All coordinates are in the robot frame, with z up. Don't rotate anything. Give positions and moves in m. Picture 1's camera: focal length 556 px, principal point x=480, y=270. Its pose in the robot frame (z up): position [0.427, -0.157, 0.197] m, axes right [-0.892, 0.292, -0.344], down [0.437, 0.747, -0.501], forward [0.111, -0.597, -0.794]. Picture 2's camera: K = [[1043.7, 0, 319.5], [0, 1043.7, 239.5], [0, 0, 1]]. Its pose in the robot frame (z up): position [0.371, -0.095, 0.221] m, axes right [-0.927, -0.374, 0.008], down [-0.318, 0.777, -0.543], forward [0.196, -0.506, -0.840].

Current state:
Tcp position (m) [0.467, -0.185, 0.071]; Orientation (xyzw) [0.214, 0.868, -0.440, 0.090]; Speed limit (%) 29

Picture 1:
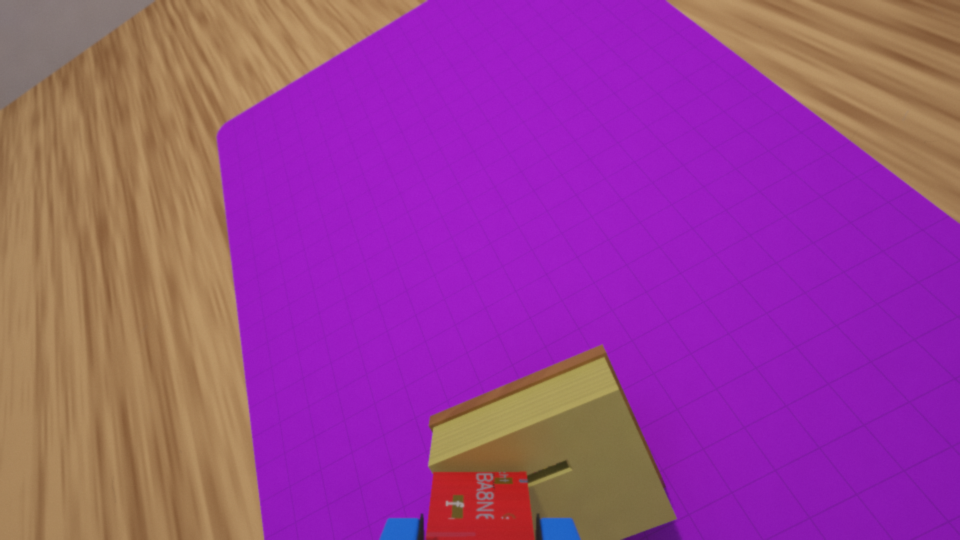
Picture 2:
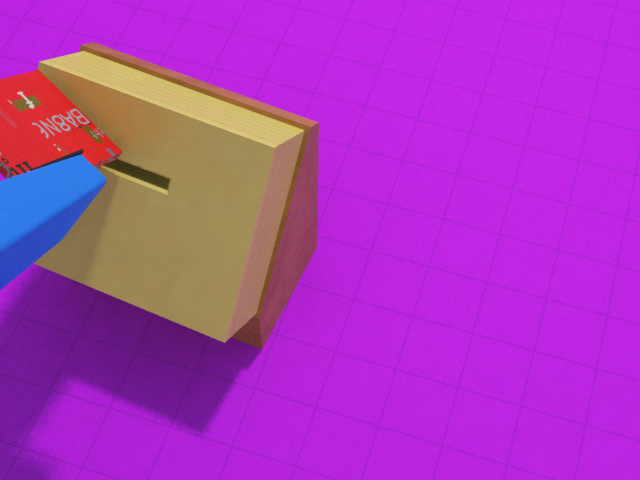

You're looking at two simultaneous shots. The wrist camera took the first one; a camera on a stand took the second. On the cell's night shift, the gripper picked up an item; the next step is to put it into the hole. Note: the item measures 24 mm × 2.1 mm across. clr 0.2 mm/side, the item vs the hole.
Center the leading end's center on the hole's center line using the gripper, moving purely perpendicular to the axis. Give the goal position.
[0.458, -0.180, 0.064]
